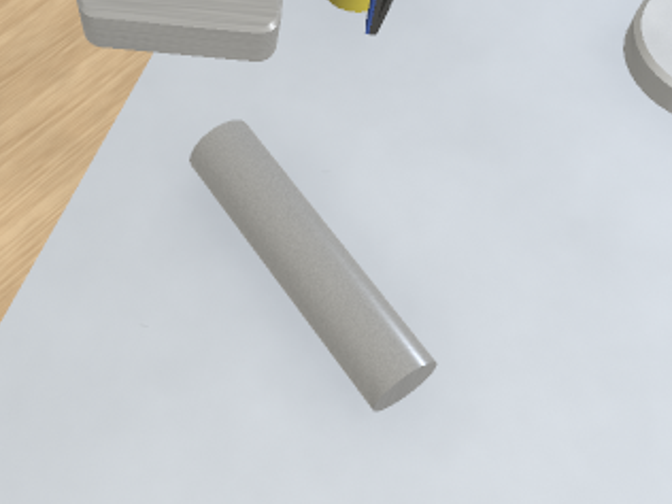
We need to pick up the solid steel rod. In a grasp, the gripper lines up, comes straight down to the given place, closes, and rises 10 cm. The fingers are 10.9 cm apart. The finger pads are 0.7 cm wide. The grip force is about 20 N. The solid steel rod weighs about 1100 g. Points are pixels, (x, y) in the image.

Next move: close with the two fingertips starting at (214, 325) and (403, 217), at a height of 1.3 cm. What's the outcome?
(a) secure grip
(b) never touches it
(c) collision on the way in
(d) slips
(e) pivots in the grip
a
